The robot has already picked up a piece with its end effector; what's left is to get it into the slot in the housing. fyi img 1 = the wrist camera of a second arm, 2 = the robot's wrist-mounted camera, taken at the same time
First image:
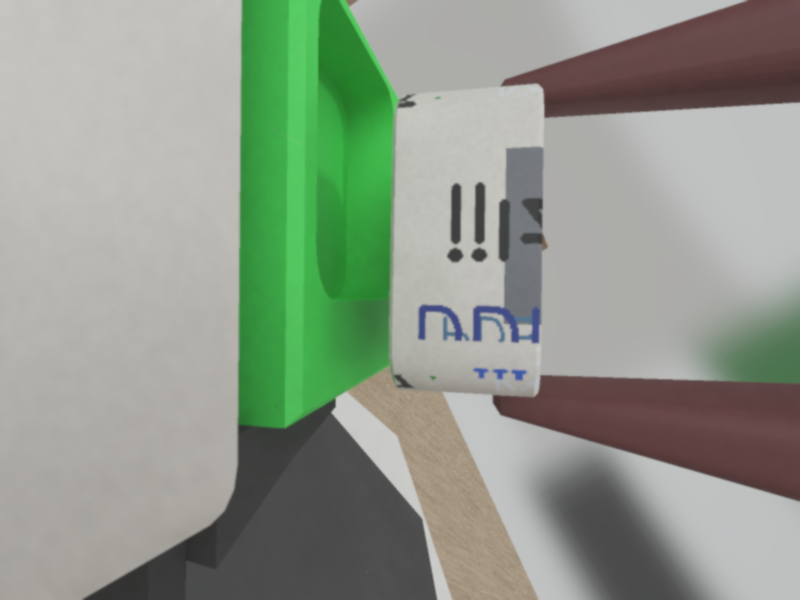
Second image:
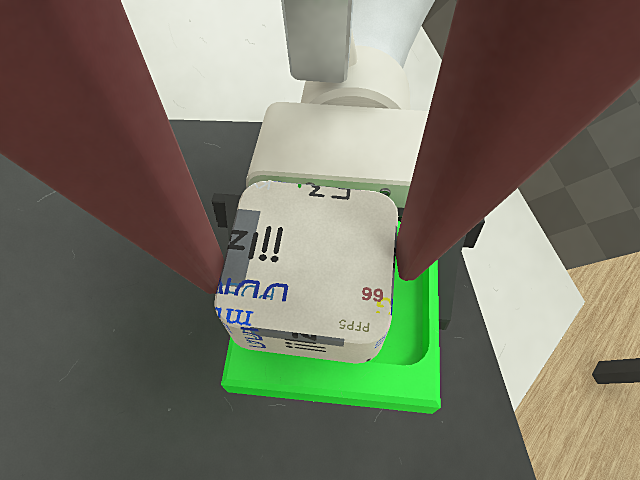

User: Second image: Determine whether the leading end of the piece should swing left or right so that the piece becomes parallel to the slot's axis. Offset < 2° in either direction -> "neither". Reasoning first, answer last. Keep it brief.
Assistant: Leading end at (312, 284)
20 mm back along its center line: (310, 260)
If it were straight, that would be at (310, 260)
The difference has a component of 0.0 px left
At about 3.01 px/mm, that's 0.0 / 3.01 = 0.0 mm
Its tail end leans asin(0.0 / 20) = 0° that way
Final answer: neither
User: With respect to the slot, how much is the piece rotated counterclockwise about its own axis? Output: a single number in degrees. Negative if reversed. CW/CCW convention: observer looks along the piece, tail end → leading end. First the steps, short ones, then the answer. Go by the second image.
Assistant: Across its leading end, its midline runs from (242, 275) to (384, 292)
Matched to the slot, that would run from (241, 277) to (384, 290)
So it's rolled about 2° clockwise
Final answer: -2
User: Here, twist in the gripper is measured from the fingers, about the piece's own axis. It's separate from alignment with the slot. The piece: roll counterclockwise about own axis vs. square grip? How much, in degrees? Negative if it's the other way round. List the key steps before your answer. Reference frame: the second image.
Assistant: Across its leading end, its midline runs from (242, 275) to (384, 292)
Square in the fingers, that would run from (240, 289) to (383, 279)
So it's rolled about 11° clockwise
Final answer: -11
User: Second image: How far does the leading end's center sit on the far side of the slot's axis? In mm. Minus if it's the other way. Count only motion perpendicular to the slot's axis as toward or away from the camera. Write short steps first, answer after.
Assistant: The second image: leading end at (312, 284), slot at (357, 290)
The first image: leading end at (418, 254), slot at (365, 175)
Let g be the gap along the axis, d the offset away from the second image's camera, and s the offset to the right in the second image
s ≈ -17.5 mm
In the second image it looks -0.6 mm out along the axis: 0.39 g + 0.91 d + 0.11 s = -0.6
In the first image it looks 10.8 mm out along the axis: 0.96 g - 0.27 d + 0.06 s = 10.8
Solving: g = 11.4 mm, d = -3.4 mm
Final answer: -3.4
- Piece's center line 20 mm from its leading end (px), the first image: (509, 254)
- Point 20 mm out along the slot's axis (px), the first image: (455, 171)
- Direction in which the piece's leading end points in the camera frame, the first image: [-0.98, -0.01, 0.22]
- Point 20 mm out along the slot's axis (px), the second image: (361, 268)
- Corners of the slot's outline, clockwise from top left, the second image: (296, 224), (428, 235), (429, 368), (278, 352)
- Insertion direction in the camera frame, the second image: [0.02, 0.46, 0.89]
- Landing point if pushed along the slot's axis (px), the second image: (313, 295)
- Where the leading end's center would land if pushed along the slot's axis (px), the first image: (369, 255)
